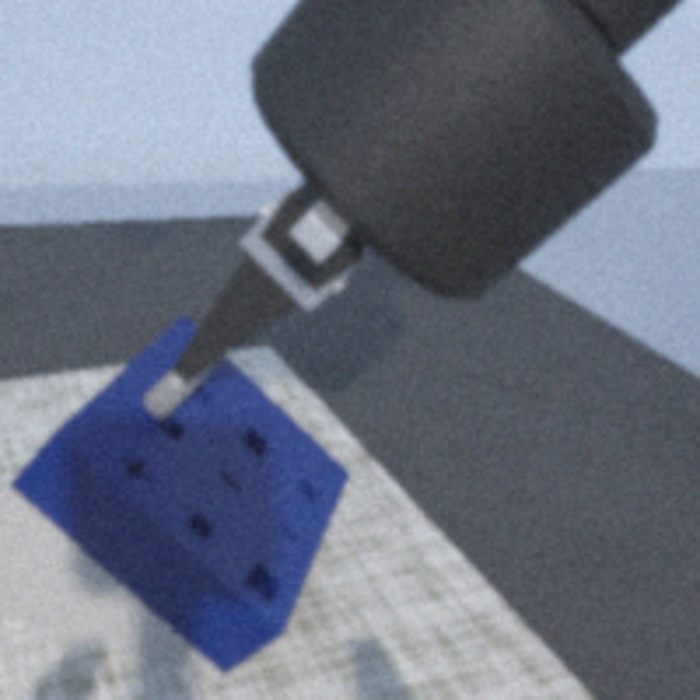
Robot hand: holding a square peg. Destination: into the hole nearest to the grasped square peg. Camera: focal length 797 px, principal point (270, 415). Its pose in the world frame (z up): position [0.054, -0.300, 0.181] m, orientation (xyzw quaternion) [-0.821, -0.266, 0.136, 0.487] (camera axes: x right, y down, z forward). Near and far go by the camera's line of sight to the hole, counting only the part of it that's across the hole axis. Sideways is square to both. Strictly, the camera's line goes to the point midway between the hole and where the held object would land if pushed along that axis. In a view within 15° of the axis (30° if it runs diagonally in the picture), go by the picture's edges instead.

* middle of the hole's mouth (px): (171, 427)
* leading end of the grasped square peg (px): (156, 405)
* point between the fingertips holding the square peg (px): (191, 361)
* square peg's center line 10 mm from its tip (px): (176, 385)
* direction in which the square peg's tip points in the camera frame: [-0.66, 0.59, 0.46]
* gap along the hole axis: 3.2 mm
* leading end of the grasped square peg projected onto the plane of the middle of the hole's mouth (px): (150, 412)
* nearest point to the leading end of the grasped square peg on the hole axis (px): (177, 420)

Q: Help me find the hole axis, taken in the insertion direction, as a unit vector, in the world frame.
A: [-0.59, -0.18, -0.78]

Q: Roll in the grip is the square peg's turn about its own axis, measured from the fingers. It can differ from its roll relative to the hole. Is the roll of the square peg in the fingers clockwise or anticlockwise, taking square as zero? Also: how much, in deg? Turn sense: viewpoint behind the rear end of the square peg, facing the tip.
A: Unclear from this view: somewhere between 31° clockwise and 18° anticlockwise. A closer look or another angle would help.

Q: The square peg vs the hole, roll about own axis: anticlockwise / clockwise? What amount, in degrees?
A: Unclear from this view: somewhere between 30° clockwise and 19° anticlockwise. A closer look or another angle would help.

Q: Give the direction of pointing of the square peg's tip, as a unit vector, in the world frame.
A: [-0.58, -0.26, -0.77]

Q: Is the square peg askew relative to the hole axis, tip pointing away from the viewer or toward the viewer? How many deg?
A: Hard to tell from this view: probably between 31° toward and 1° away. I'd look again from closer, or from another side.
